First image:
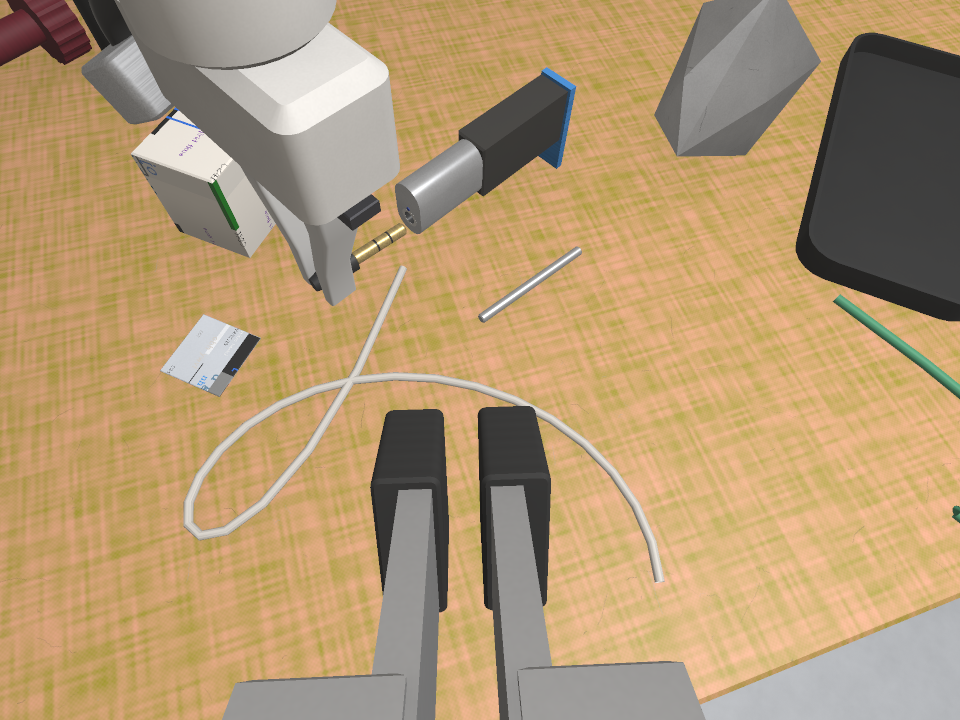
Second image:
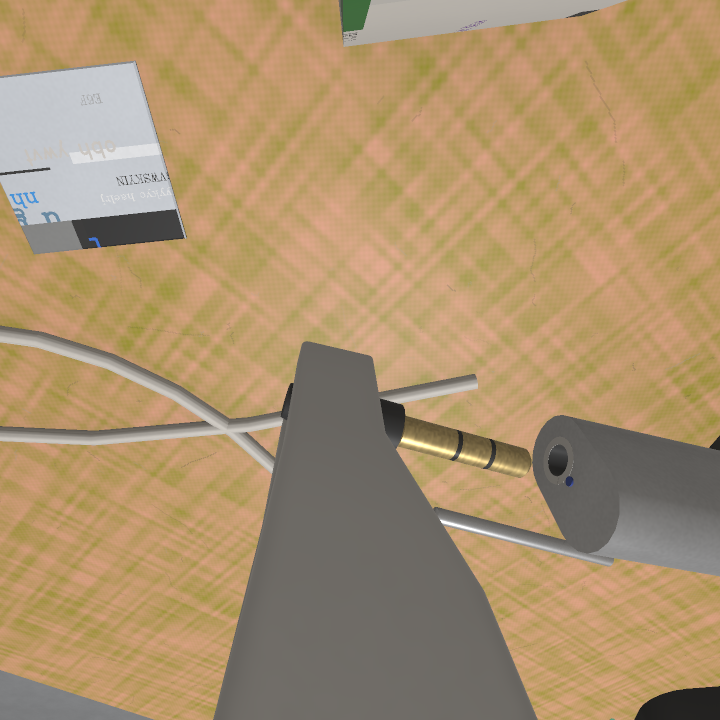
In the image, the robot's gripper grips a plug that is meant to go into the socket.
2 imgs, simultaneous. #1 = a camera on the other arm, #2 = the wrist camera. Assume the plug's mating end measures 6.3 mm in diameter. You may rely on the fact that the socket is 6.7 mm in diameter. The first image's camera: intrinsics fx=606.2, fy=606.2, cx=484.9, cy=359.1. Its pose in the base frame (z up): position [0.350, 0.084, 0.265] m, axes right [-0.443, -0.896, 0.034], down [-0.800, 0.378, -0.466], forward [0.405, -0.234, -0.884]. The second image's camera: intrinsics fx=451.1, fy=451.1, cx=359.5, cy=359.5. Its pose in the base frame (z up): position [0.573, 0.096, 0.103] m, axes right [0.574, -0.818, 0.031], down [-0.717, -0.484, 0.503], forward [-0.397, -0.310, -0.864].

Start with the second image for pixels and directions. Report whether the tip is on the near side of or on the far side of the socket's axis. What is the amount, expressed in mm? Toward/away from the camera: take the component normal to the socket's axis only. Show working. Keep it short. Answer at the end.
The second image: tip at (525, 463), socket at (557, 460)
The first image: tip at (403, 227), socket at (409, 217)
Let g be the gap along the axis, d the offset away from the second image's camera, and s the offset downward in the second image
s ≈ 2.2 mm
In the second image it looks 6.2 mm out along the axis: 0.82 g + 0.57 d - 0.01 s = 6.2
In the first image it looks 2.4 mm across the axis (down is positive): 0.95 d + 0.31 s = 2.4
Solving: g = 6.3 mm, d = 1.8 mm
So: 1.8 mm to the far side
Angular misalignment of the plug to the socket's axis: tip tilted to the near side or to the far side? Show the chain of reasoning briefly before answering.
If it were straight, the plug would be seen about 59° from end-on
It's seen about 56° from end-on
Its tail end leans 59 - 56 = 3° to the near side, so its tip points to the far side
So: Far side
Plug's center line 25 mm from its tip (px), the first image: (361, 254)
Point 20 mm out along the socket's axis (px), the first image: (378, 239)
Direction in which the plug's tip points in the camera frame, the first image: [0.75, -0.57, 0.33]
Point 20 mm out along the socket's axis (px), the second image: (471, 442)
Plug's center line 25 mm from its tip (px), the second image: (417, 435)
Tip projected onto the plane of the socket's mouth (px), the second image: (551, 469)
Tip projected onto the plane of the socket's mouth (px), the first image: (413, 221)
